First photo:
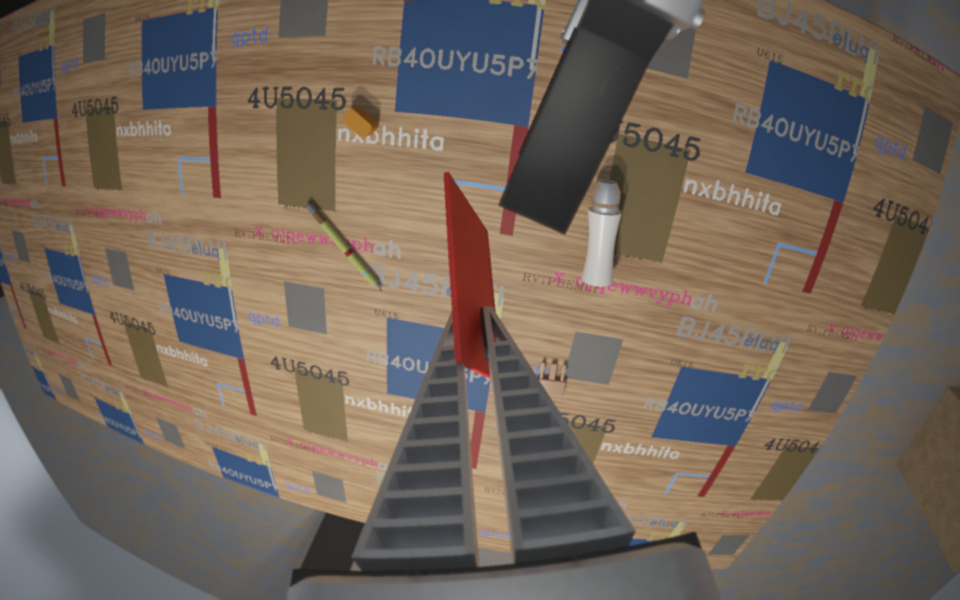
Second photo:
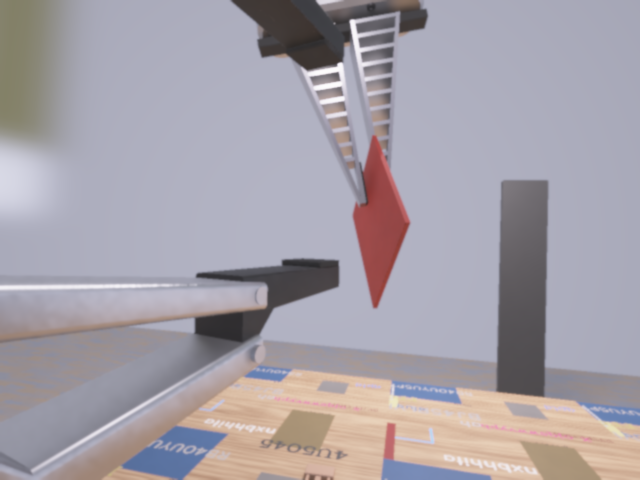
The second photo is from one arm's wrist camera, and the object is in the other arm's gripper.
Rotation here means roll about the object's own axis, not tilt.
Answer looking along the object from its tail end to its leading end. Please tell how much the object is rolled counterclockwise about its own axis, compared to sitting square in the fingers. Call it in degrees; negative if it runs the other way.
16
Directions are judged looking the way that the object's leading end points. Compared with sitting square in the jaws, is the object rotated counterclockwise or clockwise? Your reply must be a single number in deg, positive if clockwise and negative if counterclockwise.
-16
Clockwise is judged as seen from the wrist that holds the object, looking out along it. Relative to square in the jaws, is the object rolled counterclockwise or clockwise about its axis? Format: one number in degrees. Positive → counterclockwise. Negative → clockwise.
16
